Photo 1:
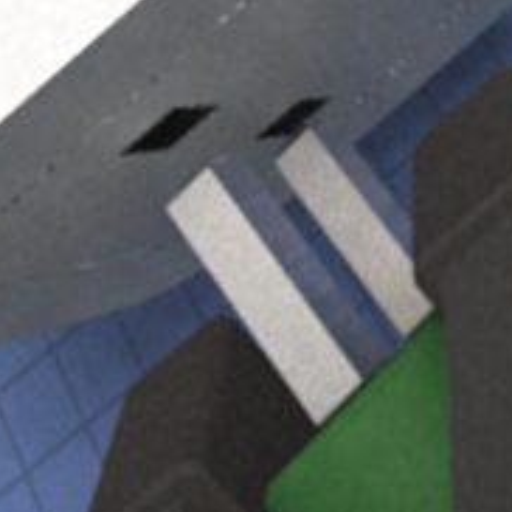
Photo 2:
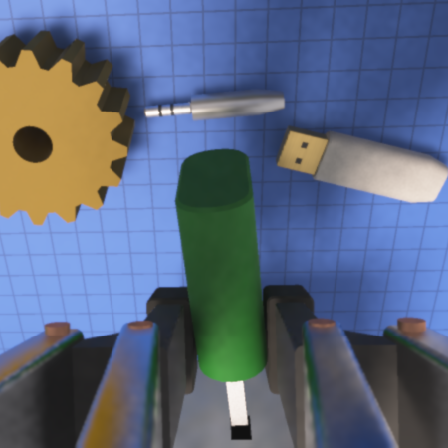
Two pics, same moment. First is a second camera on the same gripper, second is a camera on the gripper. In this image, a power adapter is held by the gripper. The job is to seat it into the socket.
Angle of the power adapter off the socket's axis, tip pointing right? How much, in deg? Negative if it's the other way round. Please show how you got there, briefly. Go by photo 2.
Tip at (238, 387)
50 mm back along its center line: (219, 223)
If it were straight, that would be at (235, 233)
The difference has a component of 15.8 px left
At about 4.29 px/mm, that's 15.8 / 4.29 = 3.7 mm
Its tail end leans asin(3.7 / 50) = 4° that way, so its tip points right
So: +4

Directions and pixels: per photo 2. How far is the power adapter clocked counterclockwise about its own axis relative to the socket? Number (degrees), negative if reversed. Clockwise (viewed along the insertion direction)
-1

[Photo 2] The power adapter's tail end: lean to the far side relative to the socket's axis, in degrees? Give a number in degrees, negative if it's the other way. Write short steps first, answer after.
Tip at (238, 387)
50 mm back along its center line: (219, 223)
If it were straight, that would be at (235, 233)
The difference has a component of 12.3 px to the far side
At about 2.28 px/mm, that's 12.3 / 2.28 = 5.4 mm
Its tail end leans asin(5.4 / 50) = 6° that way, so its tip points to the near side
So: +6

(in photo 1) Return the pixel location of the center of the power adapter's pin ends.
(254, 152)

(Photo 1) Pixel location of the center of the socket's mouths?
(237, 123)

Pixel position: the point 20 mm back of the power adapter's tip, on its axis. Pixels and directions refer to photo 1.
(422, 379)

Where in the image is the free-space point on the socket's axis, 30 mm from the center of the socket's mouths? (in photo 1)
(459, 504)

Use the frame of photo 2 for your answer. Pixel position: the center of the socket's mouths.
(238, 394)

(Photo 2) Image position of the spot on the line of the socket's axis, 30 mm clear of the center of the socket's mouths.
(236, 309)

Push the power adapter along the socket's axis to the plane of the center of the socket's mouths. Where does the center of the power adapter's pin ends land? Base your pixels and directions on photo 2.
(238, 394)

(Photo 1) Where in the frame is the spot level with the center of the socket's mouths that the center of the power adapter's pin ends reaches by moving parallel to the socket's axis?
(237, 123)

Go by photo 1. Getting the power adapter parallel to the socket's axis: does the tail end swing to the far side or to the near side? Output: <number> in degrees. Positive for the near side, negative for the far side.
+4

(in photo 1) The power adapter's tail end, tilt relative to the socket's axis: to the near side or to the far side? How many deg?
far side, 4°

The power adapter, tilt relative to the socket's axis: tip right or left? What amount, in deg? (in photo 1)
left, 6°
